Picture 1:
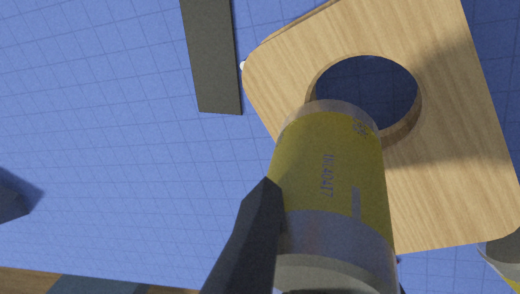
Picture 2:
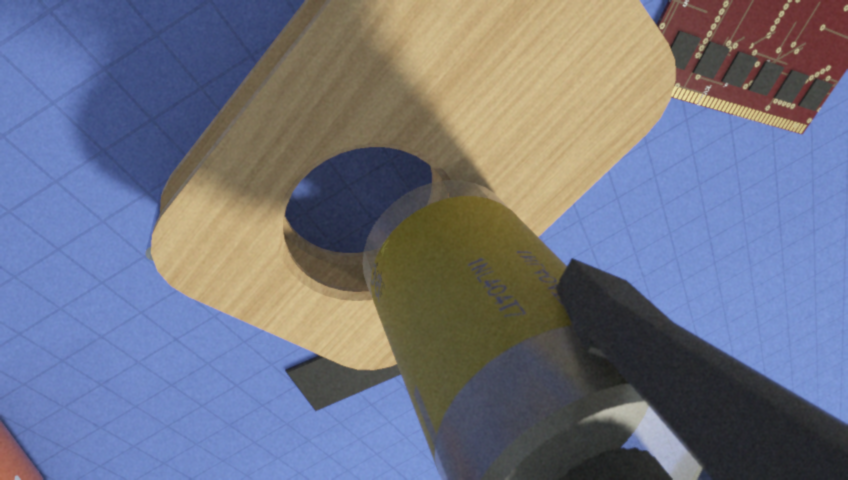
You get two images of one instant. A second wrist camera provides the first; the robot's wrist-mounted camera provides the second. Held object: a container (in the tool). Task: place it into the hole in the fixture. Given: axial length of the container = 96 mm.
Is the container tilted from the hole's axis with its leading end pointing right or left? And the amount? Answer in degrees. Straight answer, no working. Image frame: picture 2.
Left, 3 degrees
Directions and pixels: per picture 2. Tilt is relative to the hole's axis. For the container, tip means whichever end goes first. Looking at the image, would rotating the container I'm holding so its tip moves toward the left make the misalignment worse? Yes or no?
Yes
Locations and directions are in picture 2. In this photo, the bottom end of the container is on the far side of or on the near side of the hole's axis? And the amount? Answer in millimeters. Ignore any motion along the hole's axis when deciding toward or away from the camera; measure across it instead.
Far side, 14.1 mm
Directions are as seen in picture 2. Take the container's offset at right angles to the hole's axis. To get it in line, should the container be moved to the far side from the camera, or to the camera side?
To the camera side, 14.1 mm.
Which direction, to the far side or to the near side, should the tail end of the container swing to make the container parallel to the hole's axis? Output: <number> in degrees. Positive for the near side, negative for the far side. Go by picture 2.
-4
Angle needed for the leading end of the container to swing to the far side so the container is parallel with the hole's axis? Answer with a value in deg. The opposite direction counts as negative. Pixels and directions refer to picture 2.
-4
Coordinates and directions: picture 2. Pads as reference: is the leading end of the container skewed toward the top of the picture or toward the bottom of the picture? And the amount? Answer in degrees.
0 degrees
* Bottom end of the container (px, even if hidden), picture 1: (328, 141)
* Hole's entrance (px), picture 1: (362, 110)
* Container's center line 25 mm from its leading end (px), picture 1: (325, 175)
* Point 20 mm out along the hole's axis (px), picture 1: (360, 132)
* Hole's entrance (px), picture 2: (371, 228)
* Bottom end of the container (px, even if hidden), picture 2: (439, 251)
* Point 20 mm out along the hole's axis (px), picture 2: (386, 271)
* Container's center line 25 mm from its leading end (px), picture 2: (470, 298)
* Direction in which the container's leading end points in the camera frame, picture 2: [-0.29, -0.47, 0.83]
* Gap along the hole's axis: 3.7 mm
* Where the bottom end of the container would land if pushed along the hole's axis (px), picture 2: (435, 244)
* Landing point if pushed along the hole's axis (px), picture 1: (328, 137)
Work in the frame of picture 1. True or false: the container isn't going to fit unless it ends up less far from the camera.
True
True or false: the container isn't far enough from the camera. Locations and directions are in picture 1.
False
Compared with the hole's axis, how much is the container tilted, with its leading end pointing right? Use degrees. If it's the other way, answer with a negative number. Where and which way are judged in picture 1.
-4
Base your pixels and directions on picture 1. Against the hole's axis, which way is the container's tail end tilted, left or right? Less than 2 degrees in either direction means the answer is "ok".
Right
